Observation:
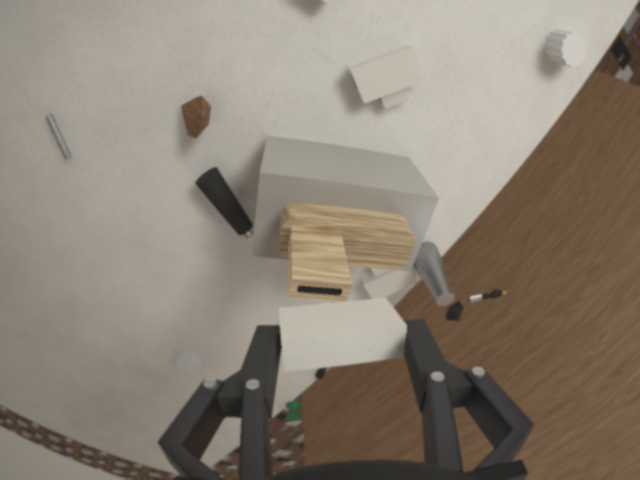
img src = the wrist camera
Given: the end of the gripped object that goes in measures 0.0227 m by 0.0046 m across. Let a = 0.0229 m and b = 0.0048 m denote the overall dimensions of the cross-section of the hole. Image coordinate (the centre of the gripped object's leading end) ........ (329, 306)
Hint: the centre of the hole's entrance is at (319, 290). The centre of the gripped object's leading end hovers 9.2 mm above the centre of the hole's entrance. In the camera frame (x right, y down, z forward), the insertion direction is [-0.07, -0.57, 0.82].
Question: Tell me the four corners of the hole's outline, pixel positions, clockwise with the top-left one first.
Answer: (297, 285), (343, 288), (340, 295), (296, 292)
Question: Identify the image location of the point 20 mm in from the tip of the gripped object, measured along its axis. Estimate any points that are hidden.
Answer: (337, 326)
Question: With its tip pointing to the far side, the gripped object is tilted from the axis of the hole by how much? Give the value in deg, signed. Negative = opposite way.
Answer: +19
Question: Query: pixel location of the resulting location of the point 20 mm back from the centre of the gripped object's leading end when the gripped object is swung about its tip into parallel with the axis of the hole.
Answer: (333, 338)
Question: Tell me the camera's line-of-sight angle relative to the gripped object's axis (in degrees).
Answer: 27
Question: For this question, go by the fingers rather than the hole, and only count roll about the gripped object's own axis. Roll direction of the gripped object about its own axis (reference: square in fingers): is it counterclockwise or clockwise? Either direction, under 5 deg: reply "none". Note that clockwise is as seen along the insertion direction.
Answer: none
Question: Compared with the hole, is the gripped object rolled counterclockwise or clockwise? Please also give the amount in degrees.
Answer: 10 deg counterclockwise
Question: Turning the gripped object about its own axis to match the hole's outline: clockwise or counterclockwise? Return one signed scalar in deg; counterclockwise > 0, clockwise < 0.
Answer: -10
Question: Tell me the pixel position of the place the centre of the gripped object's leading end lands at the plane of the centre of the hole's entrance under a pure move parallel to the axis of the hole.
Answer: (328, 293)
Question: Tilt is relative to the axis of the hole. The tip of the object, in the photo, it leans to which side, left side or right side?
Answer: left
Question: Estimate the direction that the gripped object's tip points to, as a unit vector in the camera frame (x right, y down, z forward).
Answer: [-0.14, -0.26, 0.96]
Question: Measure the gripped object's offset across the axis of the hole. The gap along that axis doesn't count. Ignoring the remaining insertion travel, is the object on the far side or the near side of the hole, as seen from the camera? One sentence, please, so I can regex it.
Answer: It is on the far side.
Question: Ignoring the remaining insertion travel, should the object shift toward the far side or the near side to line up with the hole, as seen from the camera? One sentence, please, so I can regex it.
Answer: It should shift toward the near side.
